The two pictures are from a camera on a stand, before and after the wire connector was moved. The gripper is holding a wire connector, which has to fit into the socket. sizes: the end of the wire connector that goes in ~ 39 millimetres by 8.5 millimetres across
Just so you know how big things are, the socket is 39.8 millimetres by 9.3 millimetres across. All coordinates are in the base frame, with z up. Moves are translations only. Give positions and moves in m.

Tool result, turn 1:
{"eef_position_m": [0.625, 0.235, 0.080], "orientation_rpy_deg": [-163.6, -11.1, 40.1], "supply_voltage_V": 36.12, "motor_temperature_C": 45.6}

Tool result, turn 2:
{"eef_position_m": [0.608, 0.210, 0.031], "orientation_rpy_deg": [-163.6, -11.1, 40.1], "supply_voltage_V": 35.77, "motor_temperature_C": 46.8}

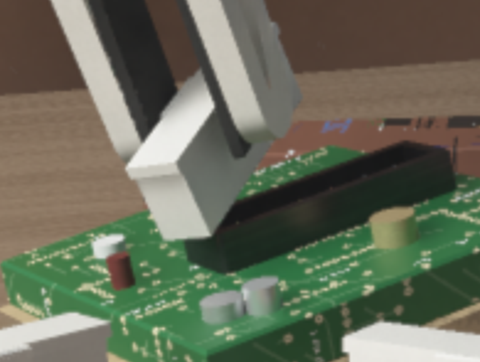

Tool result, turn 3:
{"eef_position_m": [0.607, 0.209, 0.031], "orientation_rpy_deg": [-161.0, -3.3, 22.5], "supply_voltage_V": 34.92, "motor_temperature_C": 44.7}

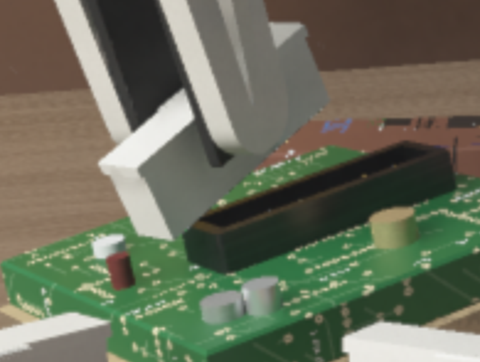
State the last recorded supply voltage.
34.92 V

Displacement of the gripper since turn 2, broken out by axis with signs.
[-0.001, -0.001, 0.000]
